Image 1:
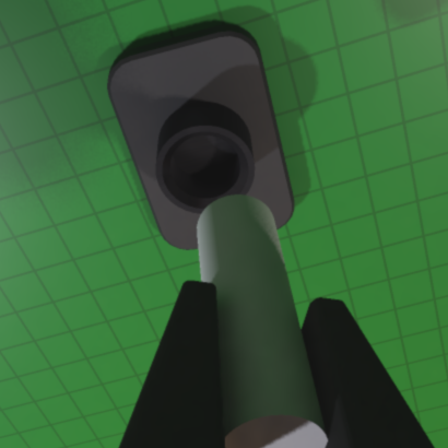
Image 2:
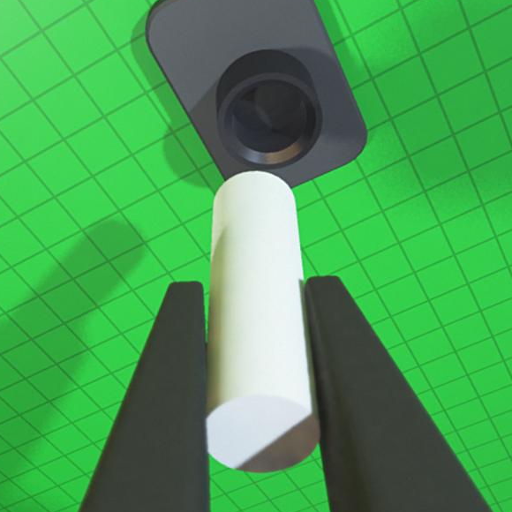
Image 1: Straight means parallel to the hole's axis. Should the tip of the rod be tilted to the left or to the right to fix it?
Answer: The tip should be tilted to the right.
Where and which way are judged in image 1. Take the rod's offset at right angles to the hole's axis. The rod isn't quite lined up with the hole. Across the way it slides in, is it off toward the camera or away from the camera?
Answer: toward
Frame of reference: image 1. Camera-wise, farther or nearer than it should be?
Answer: Nearer
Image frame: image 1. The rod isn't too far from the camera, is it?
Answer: No, it isn't.
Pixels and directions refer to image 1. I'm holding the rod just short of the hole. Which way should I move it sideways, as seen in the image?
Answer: Left.
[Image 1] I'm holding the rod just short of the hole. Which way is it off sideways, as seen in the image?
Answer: Right.
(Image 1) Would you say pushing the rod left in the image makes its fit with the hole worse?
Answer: No
